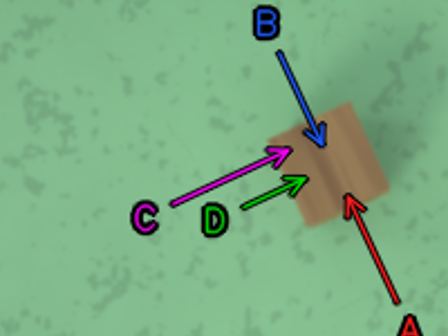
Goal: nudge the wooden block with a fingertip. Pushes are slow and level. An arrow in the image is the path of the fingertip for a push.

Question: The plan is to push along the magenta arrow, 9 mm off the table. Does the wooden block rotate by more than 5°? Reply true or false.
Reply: true
